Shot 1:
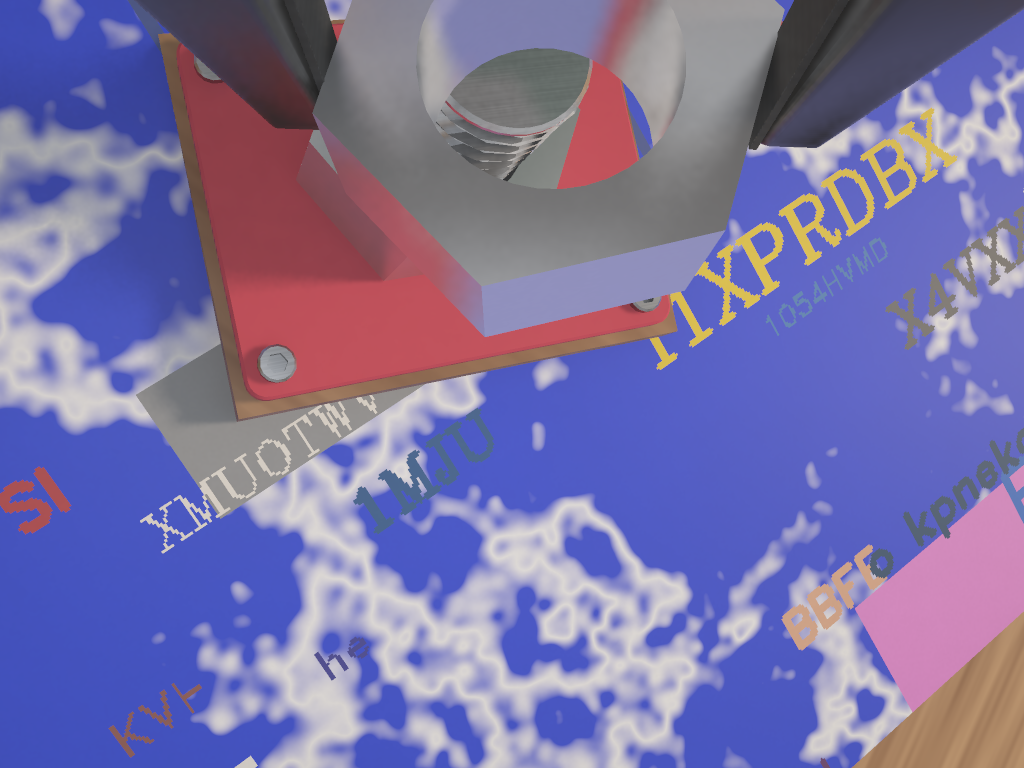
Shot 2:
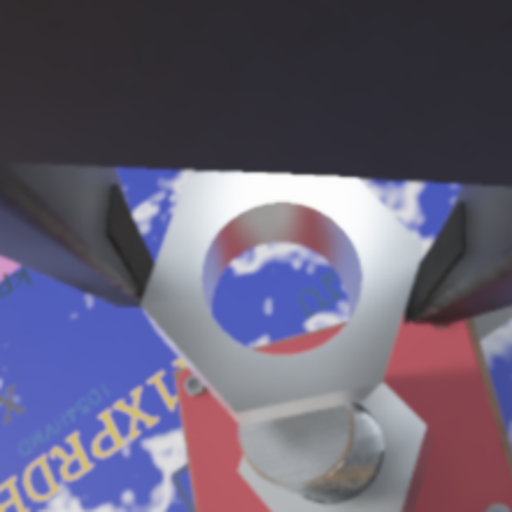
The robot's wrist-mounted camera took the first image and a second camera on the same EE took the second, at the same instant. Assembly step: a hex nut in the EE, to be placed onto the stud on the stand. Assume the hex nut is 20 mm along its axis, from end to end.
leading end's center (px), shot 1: [542, 150]
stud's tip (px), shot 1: [510, 44]
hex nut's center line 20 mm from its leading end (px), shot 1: [551, 62]
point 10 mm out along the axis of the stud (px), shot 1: [536, 9]
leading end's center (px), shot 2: [279, 308]
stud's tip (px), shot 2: [294, 425]
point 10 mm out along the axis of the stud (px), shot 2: [279, 415]
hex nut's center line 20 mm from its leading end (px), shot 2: [281, 277]
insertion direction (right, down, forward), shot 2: [0.33, 0.26, 0.91]
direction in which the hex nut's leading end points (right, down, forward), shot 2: [0.04, 0.18, 0.98]
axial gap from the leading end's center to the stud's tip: 14.6 mm
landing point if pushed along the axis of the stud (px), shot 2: [300, 331]
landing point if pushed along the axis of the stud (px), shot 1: [503, 187]
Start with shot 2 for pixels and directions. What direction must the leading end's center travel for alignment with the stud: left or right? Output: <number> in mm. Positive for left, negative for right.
+1.7
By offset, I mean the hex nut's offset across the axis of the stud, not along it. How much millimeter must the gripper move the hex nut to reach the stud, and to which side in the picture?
1.7 mm to the left
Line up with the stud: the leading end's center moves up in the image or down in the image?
down
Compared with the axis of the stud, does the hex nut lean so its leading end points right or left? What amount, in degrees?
left, 16.8 deg
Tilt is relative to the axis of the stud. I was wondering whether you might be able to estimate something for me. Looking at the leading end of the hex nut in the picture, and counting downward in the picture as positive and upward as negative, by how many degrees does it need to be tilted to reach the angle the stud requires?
+5.3°
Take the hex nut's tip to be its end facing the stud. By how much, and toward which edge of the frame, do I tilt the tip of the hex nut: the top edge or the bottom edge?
5.3° toward the bottom edge
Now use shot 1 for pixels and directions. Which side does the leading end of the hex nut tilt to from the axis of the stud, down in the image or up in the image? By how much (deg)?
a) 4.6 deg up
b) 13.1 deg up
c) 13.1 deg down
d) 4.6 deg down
d
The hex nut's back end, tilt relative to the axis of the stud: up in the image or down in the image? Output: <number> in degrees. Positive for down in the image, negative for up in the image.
-4.6
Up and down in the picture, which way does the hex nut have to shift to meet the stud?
Up
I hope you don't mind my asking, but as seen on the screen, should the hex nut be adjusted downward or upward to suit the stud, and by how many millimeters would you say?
Upward, 18.6 mm
